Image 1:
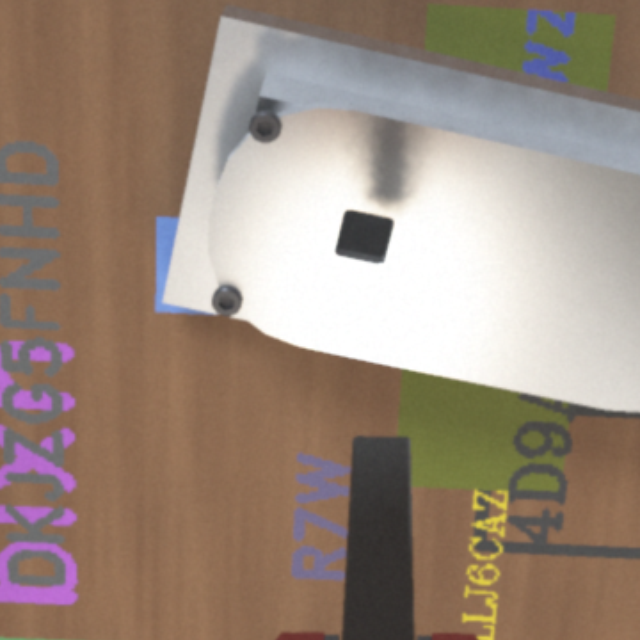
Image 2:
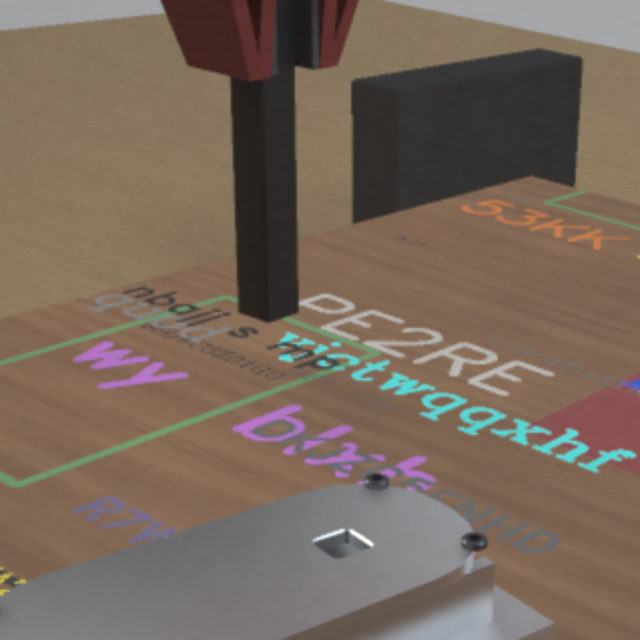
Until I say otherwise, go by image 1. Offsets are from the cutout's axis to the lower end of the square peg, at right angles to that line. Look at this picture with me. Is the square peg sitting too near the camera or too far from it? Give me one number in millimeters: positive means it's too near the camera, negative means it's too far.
-13.6 mm

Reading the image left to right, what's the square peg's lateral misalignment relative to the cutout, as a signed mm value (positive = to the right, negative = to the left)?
+3.4 mm

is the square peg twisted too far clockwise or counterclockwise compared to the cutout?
counterclockwise

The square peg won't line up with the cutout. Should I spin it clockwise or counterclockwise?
Spin it 12° clockwise.
